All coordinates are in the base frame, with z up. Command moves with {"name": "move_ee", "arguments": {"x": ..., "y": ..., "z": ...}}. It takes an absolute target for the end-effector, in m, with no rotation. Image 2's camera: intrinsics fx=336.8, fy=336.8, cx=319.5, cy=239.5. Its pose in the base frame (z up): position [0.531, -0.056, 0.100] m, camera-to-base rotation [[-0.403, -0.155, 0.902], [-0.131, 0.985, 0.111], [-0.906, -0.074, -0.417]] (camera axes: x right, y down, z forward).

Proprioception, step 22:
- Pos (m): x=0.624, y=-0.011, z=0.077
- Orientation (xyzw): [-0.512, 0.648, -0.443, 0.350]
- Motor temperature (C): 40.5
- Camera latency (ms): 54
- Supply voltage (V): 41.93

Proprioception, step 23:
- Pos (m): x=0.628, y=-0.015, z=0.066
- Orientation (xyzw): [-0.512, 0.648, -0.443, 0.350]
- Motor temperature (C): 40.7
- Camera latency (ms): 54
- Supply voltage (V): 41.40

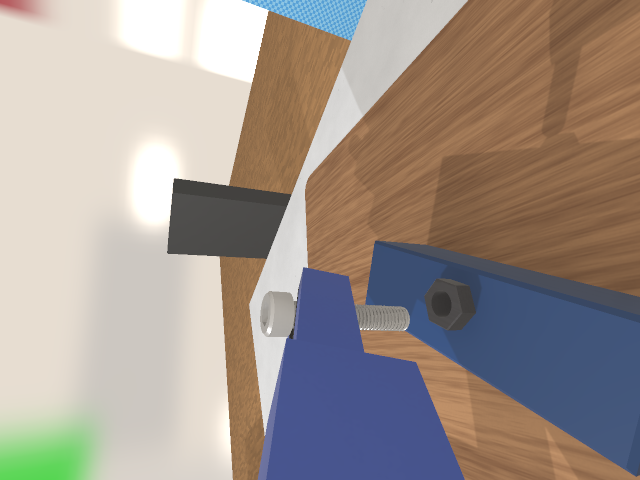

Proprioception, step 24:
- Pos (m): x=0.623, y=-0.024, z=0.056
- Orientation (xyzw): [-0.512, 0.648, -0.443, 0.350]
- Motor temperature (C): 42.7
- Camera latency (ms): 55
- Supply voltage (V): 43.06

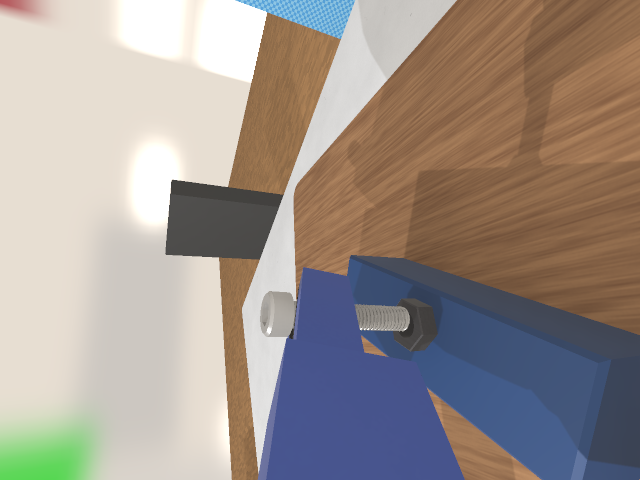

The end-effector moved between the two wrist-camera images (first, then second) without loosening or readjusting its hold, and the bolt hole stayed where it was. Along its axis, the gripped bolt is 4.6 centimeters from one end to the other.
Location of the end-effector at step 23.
x=0.628, y=-0.015, z=0.066
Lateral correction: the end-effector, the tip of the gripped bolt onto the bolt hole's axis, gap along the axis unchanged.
{"name": "move_ee", "arguments": {"x": 0.624, "y": -0.022, "z": 0.056}}
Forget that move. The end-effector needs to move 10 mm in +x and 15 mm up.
{"name": "move_ee", "arguments": {"x": 0.633, "y": -0.024, "z": 0.071}}
